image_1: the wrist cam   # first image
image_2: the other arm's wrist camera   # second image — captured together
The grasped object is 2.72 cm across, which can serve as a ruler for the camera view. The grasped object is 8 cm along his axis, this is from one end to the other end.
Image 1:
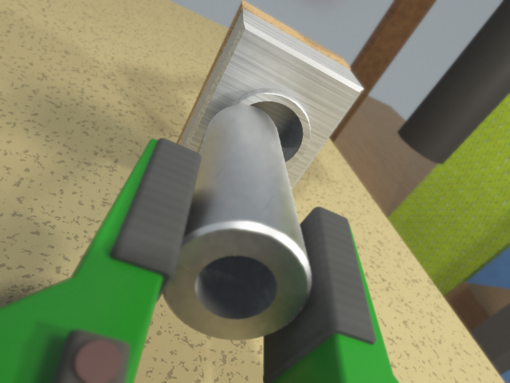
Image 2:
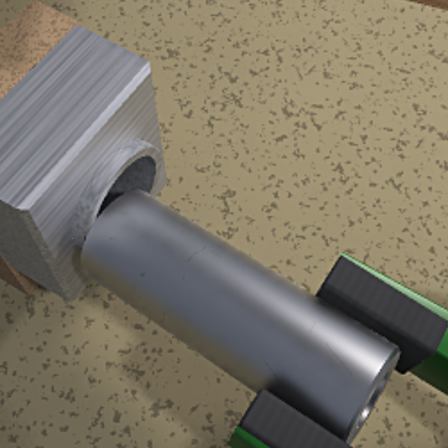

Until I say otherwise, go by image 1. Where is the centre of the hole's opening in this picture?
(266, 136)
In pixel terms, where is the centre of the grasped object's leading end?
(242, 141)
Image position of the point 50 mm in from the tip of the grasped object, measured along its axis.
(239, 207)
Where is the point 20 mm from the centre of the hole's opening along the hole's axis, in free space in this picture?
(269, 164)
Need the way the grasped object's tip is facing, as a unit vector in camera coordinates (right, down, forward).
[-0.02, -0.45, 0.89]
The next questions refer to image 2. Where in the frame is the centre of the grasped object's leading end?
(118, 234)
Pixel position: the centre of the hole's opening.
(126, 201)
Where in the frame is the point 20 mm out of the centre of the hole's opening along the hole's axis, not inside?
(187, 236)
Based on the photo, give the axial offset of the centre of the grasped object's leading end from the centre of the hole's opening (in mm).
2 mm
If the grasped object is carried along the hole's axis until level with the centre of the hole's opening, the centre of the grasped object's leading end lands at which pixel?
(111, 230)
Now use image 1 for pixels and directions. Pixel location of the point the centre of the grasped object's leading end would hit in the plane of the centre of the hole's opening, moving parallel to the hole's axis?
(242, 138)
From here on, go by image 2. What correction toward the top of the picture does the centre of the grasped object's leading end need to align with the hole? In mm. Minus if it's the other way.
9
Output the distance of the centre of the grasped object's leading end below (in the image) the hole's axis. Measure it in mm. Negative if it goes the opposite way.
9
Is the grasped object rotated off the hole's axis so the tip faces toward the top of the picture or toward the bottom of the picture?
up
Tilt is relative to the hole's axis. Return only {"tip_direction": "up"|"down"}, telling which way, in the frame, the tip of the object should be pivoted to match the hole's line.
{"tip_direction": "down"}
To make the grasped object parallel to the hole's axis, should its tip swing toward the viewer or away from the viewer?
toward
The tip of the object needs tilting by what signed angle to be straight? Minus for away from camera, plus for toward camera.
+9°
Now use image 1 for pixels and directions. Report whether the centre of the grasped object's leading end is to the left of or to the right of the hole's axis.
left
